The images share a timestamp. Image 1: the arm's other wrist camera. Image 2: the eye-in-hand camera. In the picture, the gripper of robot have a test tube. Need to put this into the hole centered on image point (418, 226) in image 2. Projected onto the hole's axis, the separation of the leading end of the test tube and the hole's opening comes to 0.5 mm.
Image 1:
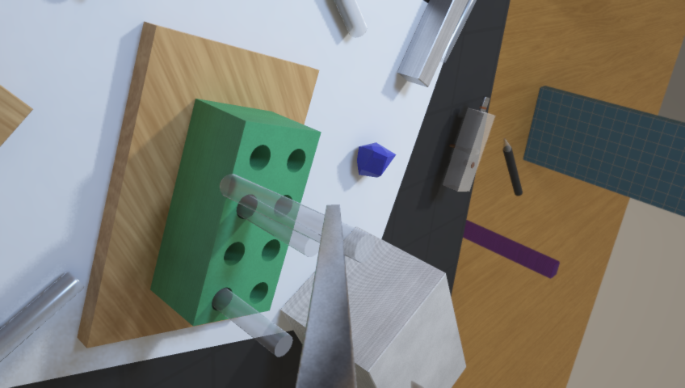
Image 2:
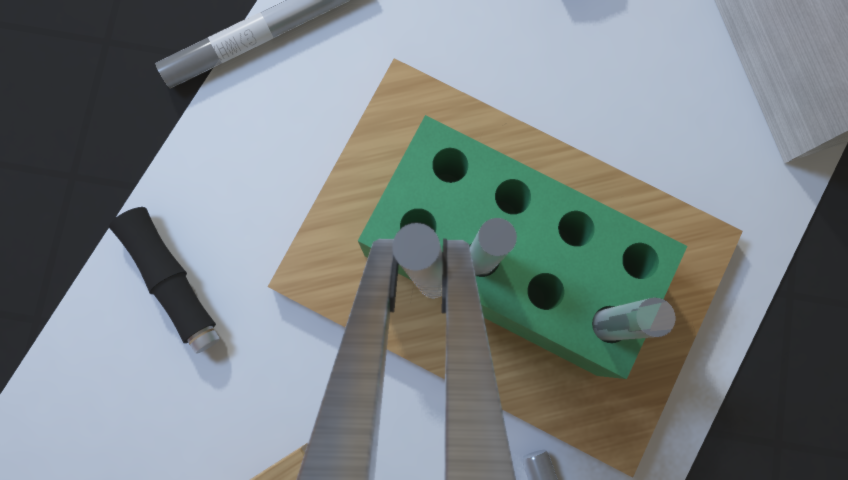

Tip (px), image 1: (228, 184)
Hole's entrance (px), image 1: (260, 157)
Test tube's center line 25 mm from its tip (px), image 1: (267, 203)
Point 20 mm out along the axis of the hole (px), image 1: (292, 173)
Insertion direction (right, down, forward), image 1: [-0.73, -0.36, 0.59]
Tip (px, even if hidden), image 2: (433, 282)
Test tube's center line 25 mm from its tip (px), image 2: (429, 273)
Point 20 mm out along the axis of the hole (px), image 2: (419, 213)
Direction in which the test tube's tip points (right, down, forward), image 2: [0.06, 0.16, 0.99]
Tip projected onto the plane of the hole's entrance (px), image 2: (433, 282)
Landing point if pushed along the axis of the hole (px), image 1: (228, 184)
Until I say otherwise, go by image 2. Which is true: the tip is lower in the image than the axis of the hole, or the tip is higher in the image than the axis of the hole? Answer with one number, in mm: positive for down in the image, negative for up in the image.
17.9
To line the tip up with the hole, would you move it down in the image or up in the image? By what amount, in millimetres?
Up, 17.9 mm
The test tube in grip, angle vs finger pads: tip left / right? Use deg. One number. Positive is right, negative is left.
2
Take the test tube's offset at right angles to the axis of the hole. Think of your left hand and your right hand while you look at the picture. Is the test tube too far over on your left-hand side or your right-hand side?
It's too far over on the right-hand side.
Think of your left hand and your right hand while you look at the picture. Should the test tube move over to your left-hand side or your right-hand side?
It should move over to the left-hand side.
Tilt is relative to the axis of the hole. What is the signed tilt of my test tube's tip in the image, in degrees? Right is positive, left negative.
5°
